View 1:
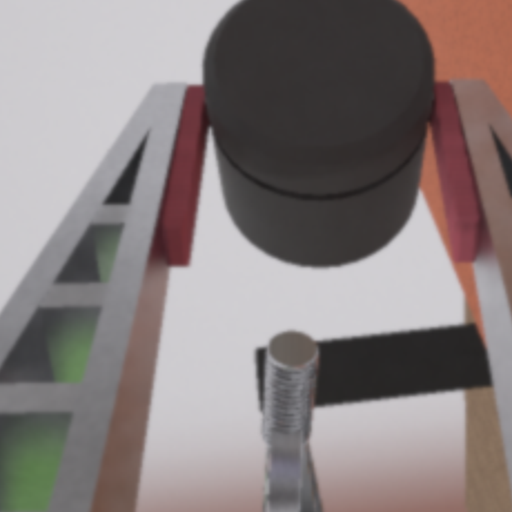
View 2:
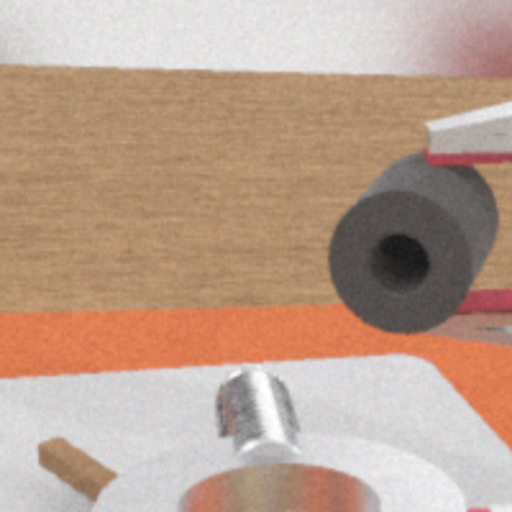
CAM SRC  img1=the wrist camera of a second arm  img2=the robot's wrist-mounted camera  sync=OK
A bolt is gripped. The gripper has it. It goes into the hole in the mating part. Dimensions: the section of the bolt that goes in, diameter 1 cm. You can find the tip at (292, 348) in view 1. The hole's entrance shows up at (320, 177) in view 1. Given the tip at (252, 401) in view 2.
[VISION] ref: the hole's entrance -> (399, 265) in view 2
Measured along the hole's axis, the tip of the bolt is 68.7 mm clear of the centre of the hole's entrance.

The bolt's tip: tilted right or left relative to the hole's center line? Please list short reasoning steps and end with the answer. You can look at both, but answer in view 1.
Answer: Tip at (292, 348)
30 mm back along its center line: (284, 455)
If it were straight, that would be at (296, 399)
The difference has a component of 14.3 px left
At about 4.87 px/mm, that's 14.3 / 4.87 = 2.9 mm
Its tail end leans asin(2.9 / 30) = 6° that way, so its tip points right
Answer: right
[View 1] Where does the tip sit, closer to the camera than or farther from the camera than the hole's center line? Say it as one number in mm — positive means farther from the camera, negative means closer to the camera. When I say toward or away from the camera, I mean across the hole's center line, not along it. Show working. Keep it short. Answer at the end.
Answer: View 1: tip at (292, 348), hole at (320, 177)
View 2: tip at (252, 401), hole at (399, 265)
Let g be the gap along the axis, d the offset away from view 1's camera, and s the offset to the right in view 1
s ≈ -5.5 mm
In view 1 it looks 31.7 mm out along the axis: 0.49 g - 0.87 d - 0.04 s = 31.7
In view 2 it looks 24.6 mm out along the axis: 0.4 g + 0.46 d + 0.79 s = 24.6
Solving: g = 69.2 mm, d = 2.8 mm
Answer: +2.8
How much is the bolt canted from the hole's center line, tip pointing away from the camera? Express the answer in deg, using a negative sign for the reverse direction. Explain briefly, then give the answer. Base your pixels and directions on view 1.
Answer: Tip at (292, 348)
30 mm back along its center line: (284, 455)
If it were straight, that would be at (296, 399)
The difference has a component of 59.2 px closer to the camera
At about 4.86 px/mm, that's 59.2 / 4.86 = 12.2 mm
Its tail end leans asin(12.2 / 30) = 24° that way, so its tip points farther from the camera
Answer: +24
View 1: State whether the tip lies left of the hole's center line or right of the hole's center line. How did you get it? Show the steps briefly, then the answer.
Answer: Tip at (292, 348), hole at (320, 177)
Gap along the axis ≈ 68.7 mm
Pushed straight in, it lands at (277, 162)
Its miss has a component of 42.2 px left
Scale that way ≈ 7.62 px/mm
Offset = 42.2 / 7.62 = 5.5 mm
Answer: left
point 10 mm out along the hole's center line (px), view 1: (321, 212)
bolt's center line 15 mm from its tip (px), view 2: (262, 448)
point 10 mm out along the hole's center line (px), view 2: (384, 285)
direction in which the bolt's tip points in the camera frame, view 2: [-0.10, -0.48, 0.87]
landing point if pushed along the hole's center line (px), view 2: (386, 232)
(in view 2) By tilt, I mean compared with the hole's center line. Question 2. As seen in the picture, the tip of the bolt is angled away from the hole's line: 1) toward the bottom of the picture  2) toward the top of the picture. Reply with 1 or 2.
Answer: 1
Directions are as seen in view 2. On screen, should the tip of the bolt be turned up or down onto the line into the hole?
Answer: up
